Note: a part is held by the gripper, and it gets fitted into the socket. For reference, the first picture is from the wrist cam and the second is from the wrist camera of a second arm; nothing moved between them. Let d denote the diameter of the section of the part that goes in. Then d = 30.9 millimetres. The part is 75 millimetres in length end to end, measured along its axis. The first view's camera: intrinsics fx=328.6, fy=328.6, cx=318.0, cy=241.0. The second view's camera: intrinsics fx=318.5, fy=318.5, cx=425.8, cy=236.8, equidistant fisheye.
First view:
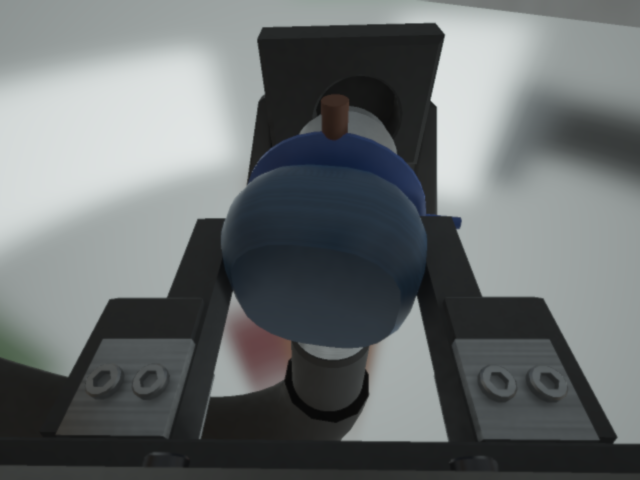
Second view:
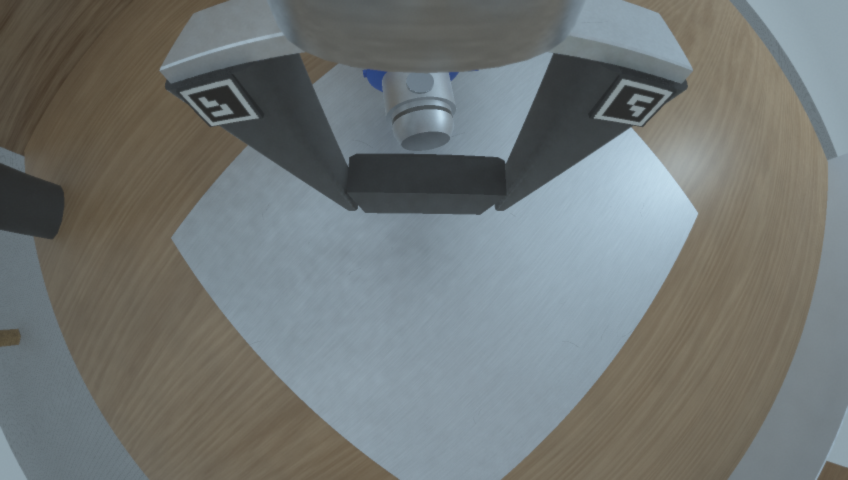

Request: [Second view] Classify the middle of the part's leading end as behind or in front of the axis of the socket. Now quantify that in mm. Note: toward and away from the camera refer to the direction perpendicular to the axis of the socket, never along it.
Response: 0.2 mm in front

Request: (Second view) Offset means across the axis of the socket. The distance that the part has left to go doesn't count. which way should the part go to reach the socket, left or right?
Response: right

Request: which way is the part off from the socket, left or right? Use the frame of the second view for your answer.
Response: left

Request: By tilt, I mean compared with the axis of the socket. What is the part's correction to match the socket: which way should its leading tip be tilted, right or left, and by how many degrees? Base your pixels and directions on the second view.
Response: Left, 8.8 degrees

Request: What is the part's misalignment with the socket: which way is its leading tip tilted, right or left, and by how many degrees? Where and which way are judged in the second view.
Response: Right, 8.8 degrees
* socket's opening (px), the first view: (356, 121)
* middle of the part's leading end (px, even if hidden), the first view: (348, 138)
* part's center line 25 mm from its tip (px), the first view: (340, 176)
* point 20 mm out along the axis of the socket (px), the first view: (360, 147)
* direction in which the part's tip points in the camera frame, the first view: [0.17, -0.72, 0.68]
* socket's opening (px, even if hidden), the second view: (433, 168)
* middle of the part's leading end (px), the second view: (425, 141)
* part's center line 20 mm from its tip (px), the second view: (420, 107)
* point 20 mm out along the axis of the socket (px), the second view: (433, 130)
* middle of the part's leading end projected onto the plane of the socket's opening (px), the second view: (425, 168)
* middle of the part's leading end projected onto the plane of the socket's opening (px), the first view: (347, 121)

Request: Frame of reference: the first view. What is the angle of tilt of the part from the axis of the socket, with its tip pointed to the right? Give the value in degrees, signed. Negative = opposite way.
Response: 8.6

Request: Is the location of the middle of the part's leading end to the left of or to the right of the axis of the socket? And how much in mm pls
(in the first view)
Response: 3.9 mm left
